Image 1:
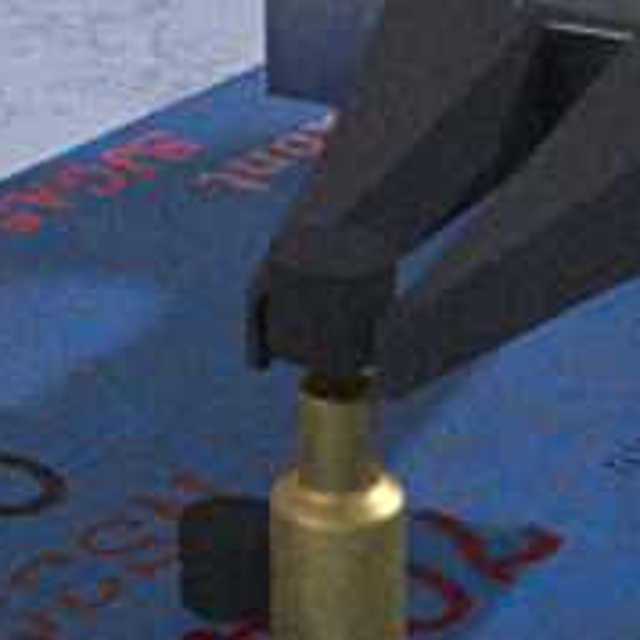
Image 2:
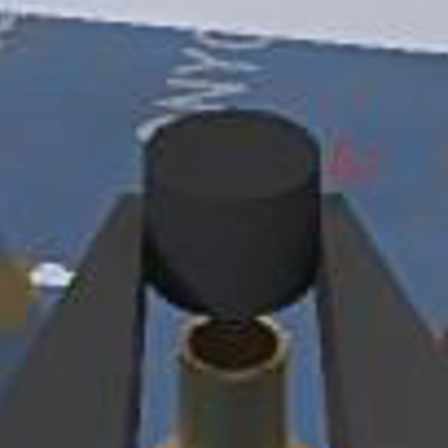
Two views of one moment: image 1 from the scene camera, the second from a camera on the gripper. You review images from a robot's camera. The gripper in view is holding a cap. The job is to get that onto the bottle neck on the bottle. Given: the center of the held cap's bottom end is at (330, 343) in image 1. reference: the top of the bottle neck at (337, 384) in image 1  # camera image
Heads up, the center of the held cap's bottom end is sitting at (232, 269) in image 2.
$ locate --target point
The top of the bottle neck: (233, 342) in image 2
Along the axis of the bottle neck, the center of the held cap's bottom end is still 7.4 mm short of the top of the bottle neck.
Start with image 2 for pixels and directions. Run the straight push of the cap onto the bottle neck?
No. Move the cap 2.5 mm closer to the camera. Then push it straight on.

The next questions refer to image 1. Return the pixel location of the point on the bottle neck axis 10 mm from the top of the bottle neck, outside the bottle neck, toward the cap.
(337, 319)

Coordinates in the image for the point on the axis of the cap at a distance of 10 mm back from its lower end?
(332, 277)

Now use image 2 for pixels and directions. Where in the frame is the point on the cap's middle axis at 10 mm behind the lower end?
(231, 187)

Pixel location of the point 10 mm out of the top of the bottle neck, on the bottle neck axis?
(233, 261)

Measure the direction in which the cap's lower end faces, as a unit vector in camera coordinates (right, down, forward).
[0.01, 0.90, 0.43]

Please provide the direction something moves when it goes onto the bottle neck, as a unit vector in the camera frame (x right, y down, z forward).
[0.00, 0.91, 0.41]

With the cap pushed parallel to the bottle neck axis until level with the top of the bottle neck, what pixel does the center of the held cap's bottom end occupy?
(231, 327)

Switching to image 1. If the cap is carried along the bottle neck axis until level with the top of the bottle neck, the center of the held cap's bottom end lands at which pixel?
(330, 391)
